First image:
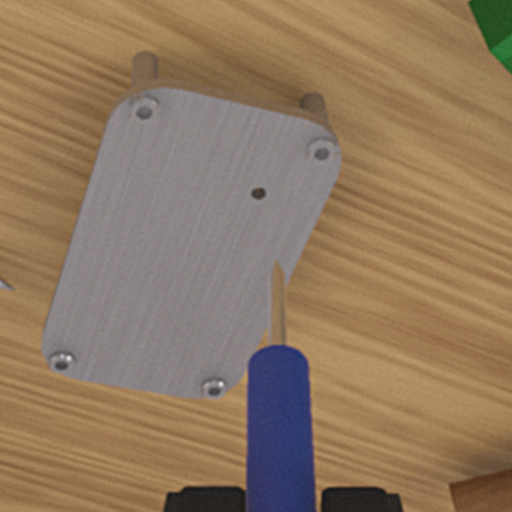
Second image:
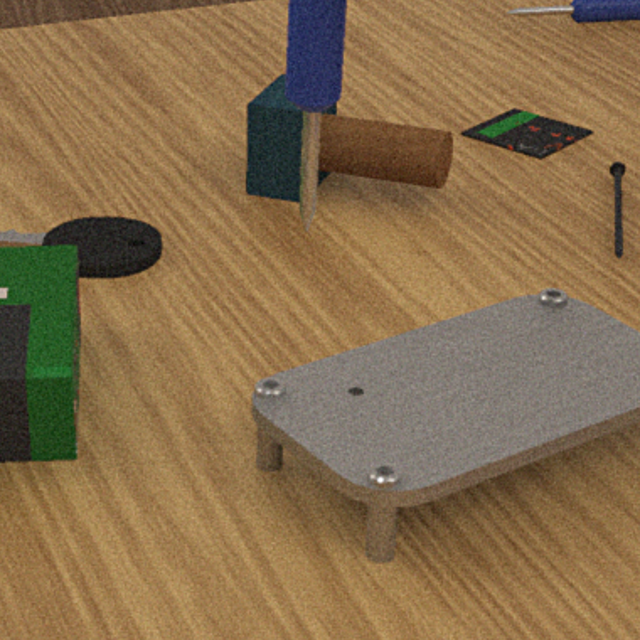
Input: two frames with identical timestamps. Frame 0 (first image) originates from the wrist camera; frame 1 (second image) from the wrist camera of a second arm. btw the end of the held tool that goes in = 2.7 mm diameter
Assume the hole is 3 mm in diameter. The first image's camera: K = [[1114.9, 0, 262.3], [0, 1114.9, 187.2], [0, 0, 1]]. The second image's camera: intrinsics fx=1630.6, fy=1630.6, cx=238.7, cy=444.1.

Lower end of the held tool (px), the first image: (276, 260)

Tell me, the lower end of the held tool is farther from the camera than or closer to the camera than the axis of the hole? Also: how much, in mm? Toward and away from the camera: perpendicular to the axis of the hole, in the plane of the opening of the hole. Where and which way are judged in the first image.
Closer, 16.6 mm
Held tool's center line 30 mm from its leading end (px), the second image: (314, 58)
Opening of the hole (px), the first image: (258, 193)
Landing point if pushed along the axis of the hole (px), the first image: (259, 123)
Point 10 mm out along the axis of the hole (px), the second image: (358, 343)
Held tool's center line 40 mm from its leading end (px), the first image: (280, 453)
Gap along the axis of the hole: 37.8 mm
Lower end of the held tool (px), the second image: (306, 230)

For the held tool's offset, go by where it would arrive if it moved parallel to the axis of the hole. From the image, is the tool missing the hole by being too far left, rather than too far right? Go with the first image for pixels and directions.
No

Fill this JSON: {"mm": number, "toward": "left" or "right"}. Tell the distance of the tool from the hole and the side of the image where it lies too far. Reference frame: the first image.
{"mm": 1.6, "toward": "right"}
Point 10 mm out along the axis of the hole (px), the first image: (262, 226)
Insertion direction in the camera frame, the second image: [0.00, 0.85, 0.53]

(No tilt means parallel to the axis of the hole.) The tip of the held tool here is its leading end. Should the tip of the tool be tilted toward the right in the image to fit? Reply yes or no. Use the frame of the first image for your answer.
no

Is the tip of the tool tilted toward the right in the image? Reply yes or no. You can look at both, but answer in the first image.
yes
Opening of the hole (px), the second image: (356, 391)

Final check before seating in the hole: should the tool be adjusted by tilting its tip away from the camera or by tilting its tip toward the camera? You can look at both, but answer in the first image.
It should be adjusted by tilting its tip 4° toward the camera.
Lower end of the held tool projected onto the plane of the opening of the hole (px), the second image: (301, 428)

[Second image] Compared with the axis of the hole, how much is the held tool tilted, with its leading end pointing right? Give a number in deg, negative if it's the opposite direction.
-1

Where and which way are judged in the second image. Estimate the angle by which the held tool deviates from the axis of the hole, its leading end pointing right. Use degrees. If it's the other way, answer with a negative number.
-1
